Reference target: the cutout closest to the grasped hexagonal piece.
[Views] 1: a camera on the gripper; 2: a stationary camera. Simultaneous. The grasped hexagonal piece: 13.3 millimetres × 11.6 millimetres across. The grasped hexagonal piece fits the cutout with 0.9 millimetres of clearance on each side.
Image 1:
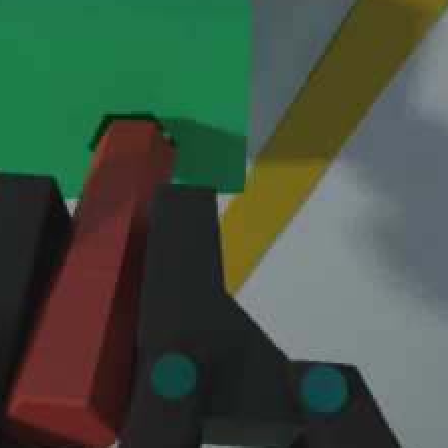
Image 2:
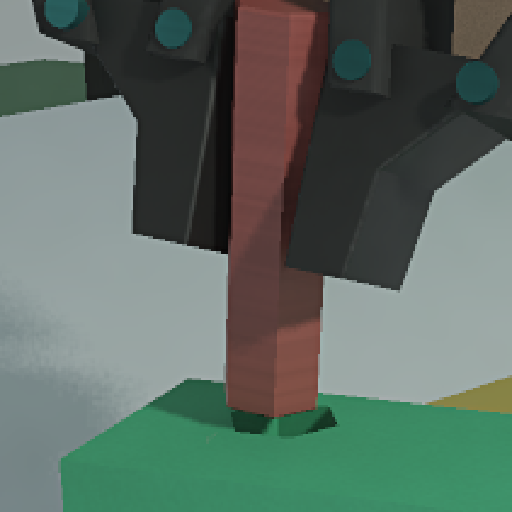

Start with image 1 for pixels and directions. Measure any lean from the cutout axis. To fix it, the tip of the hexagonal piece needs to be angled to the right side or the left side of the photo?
It needs to be angled to the left side.

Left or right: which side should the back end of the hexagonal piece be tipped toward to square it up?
Right

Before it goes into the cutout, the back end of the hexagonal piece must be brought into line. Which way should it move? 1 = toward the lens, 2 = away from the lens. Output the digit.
2

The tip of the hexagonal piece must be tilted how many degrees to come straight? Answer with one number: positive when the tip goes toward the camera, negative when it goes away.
+2°

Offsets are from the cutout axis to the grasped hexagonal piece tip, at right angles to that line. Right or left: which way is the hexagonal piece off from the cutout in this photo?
It's off to the right.

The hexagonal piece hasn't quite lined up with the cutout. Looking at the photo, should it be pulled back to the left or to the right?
It should be pulled back to the left.

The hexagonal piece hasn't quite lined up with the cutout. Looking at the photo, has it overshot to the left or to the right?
It has overshot to the right.

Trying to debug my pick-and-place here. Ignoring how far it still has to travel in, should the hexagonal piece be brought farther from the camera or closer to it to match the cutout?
Farther

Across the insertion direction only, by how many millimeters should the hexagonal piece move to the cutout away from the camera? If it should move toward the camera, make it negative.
+1.9 mm
